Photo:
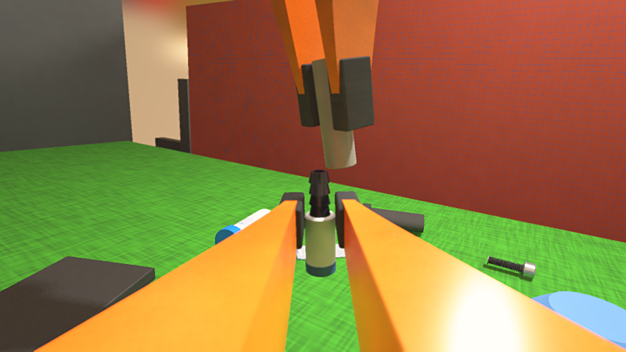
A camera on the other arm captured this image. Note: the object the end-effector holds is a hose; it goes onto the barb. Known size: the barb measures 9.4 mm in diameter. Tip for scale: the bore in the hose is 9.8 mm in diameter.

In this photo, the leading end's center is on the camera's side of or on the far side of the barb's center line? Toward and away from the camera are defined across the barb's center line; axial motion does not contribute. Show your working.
Leading end at (341, 165), barb at (319, 171)
Gap along the axis ≈ 0.9 mm
Pushed straight on, it lands at (341, 167)
Its miss has a component of 3.9 px away from the camera
Scale that way ≈ 0.52 px/mm
Offset = 3.9 / 0.52 = 7.5 mm
Final answer: far side
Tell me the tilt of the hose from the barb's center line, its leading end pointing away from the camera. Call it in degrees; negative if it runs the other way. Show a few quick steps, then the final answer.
If it were straight, the hose would be seen about 78° from end-on
It's seen about 77° from end-on
Its tail end leans 78 - 77 = 1° towards the camera, so its leading end points away from the camera
Final answer: 1
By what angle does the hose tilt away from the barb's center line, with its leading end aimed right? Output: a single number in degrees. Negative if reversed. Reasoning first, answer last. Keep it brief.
Leading end at (341, 165)
10 mm back along its center line: (338, 142)
If it were straight, that would be at (341, 142)
The difference has a component of 2.8 px left
At about 2.3 px/mm, that's 2.8 / 2.3 = 1.2 mm
Its tail end leans asin(1.2 / 10) = 7° that way, so its leading end points right
Final answer: 7
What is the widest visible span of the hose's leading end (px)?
31
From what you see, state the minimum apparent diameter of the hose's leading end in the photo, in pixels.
7
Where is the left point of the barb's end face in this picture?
(310, 171)
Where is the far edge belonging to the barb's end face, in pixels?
(319, 169)
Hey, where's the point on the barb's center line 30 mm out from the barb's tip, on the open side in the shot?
(317, 98)
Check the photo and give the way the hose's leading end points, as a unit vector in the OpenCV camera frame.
[0.14, 0.96, 0.24]
